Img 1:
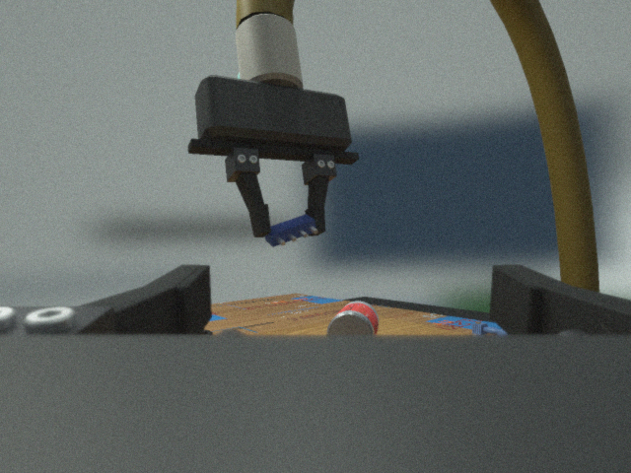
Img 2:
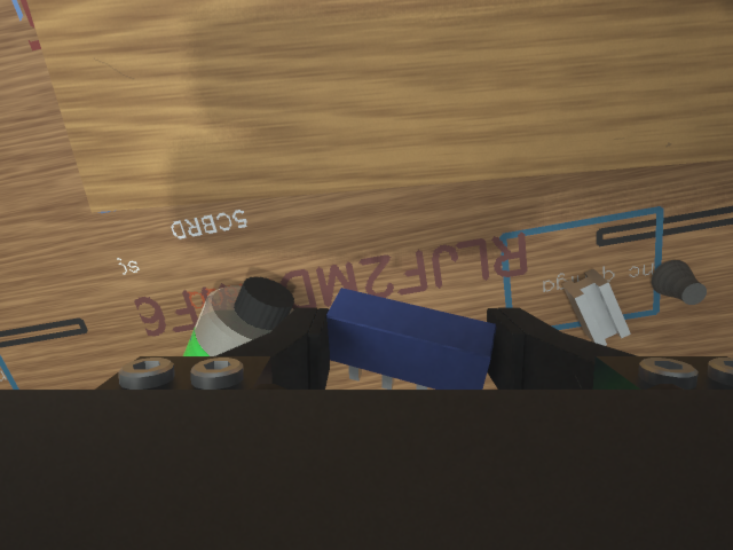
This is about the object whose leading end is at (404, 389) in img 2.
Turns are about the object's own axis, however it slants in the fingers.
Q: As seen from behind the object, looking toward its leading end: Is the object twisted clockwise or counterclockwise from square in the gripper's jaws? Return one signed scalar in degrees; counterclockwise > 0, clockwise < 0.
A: -19

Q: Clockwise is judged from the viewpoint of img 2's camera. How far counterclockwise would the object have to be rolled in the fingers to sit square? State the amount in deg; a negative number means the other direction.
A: 19

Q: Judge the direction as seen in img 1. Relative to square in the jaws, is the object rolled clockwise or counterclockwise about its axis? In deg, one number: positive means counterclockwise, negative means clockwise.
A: 19
